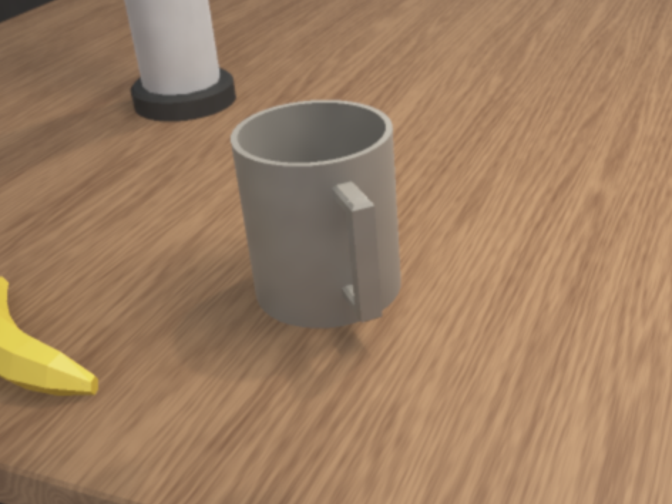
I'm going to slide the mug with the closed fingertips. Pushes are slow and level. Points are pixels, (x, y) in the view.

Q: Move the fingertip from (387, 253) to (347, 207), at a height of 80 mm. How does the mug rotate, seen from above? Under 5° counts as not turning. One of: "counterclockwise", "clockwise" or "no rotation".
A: no rotation
